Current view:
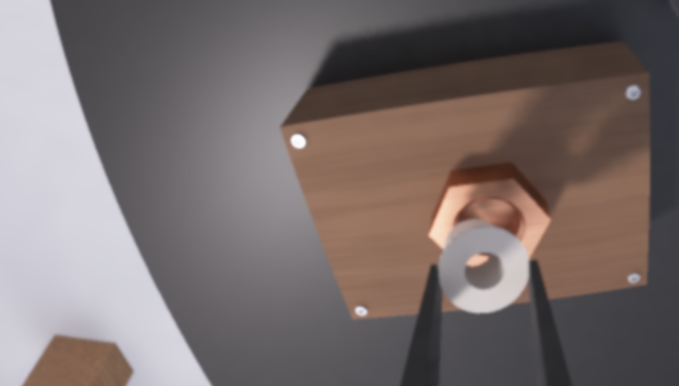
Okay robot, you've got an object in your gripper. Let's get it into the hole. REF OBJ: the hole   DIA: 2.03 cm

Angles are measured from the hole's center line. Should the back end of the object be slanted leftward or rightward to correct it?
It should be slanted leftward.
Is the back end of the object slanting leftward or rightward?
It slants rightward.
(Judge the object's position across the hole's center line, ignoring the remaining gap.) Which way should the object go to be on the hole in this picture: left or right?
right
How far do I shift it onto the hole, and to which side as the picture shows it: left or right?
5.2 mm to the right
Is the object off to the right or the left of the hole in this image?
The left
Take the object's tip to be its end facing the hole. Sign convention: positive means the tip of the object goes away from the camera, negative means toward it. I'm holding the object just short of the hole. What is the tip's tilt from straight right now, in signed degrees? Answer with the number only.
19
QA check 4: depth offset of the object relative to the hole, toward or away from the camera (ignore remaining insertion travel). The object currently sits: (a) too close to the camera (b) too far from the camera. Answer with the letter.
b
